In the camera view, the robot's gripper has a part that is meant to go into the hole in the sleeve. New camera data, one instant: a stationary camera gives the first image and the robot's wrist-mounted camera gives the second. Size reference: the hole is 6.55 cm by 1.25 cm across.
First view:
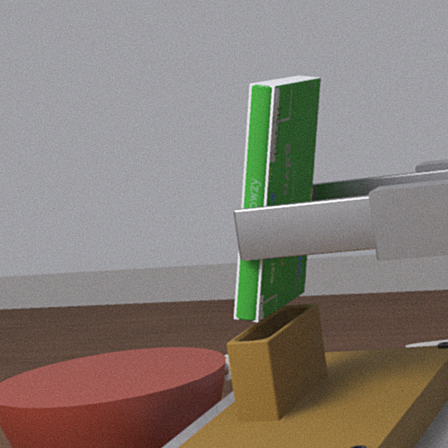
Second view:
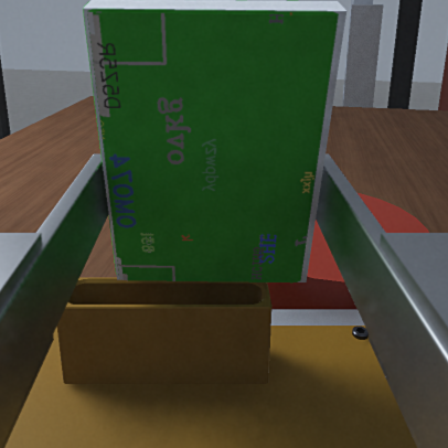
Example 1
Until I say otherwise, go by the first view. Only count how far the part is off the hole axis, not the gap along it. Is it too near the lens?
No
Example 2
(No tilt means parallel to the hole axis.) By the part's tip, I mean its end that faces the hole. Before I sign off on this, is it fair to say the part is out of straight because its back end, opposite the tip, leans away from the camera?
No
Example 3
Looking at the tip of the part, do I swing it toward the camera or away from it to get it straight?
Toward
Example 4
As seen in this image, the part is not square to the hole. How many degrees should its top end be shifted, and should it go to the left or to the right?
12 degrees, to the left
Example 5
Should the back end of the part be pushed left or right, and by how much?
Left, 12°
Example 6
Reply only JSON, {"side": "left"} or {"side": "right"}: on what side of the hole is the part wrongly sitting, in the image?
{"side": "left"}
